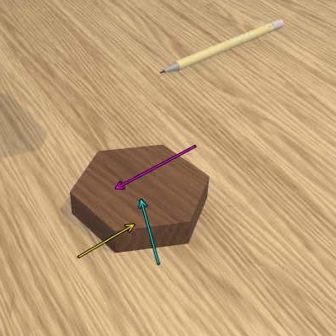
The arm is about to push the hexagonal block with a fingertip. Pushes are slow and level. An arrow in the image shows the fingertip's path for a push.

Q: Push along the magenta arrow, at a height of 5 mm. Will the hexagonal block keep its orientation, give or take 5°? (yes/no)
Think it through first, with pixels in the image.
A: The push goes from (194, 146) to (116, 188).
In the image, it goes mostly left.
The center of mass is at (140, 194). Projected to the push's height, it's at (140, 199).
The push's line passes above the center of mass.
Pushing left, above the center of mass, turns it counterclockwise.
Answer: no
